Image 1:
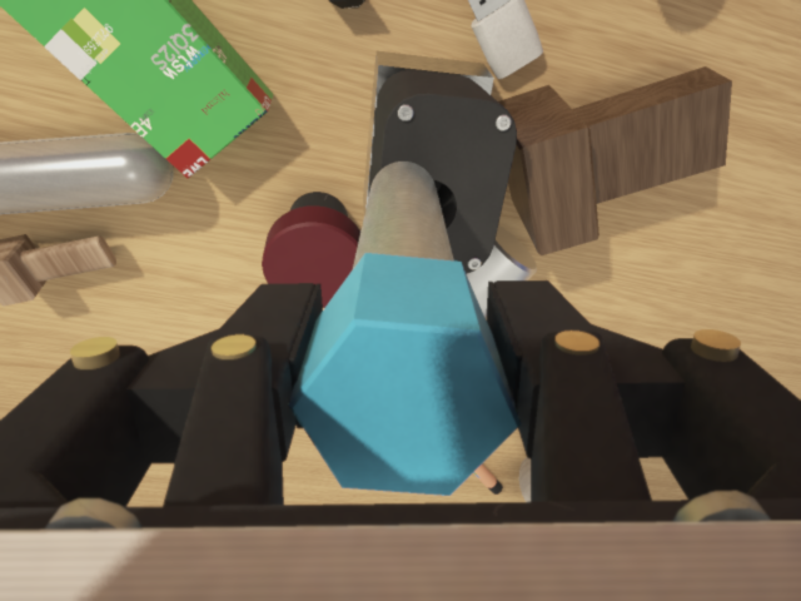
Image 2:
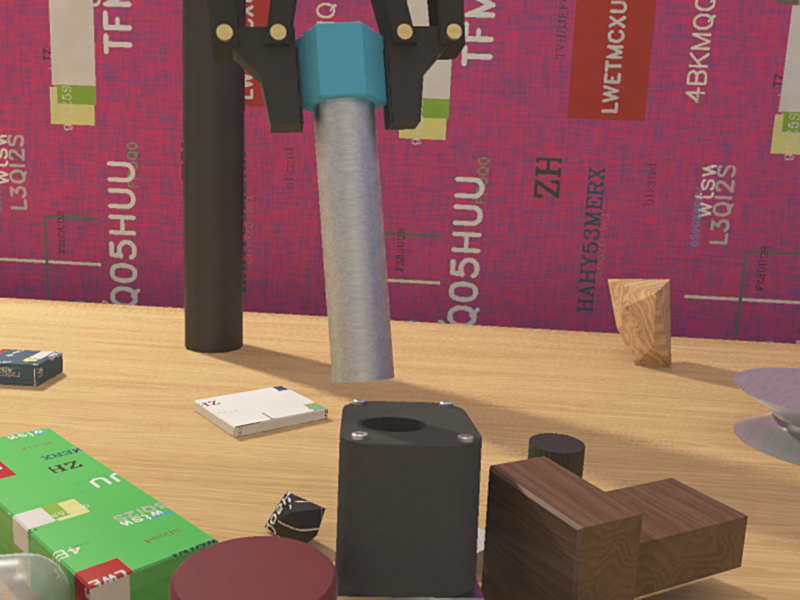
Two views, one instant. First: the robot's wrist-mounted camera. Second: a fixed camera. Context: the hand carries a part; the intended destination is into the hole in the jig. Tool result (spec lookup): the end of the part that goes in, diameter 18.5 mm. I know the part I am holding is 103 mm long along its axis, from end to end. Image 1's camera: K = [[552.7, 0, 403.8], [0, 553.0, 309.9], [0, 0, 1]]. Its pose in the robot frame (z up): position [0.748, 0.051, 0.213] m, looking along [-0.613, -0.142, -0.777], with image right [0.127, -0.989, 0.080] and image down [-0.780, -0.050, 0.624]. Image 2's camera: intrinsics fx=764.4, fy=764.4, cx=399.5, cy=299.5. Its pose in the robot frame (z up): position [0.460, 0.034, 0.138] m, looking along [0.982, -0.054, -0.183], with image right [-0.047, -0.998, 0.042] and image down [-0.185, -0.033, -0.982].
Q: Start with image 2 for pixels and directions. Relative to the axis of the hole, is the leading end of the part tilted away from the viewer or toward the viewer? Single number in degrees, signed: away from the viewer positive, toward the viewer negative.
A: -6

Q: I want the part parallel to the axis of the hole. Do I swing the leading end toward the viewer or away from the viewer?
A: away

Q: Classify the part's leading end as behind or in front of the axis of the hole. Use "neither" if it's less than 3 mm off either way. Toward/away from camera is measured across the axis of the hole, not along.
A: behind

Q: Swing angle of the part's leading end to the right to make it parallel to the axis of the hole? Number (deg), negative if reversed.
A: -6

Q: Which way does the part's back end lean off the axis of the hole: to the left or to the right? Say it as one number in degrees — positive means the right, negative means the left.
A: -6

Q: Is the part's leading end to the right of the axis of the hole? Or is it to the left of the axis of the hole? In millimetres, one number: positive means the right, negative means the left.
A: -9.5

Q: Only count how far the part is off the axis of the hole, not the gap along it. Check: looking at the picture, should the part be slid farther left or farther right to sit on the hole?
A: Farther right
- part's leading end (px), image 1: (403, 195)
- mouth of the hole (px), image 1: (426, 209)
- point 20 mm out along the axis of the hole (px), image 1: (436, 236)
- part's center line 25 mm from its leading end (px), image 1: (403, 220)
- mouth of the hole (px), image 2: (394, 424)
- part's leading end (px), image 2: (363, 379)
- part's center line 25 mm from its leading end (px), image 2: (357, 295)
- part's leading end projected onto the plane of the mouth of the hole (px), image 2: (362, 417)
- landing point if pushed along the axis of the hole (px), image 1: (399, 181)
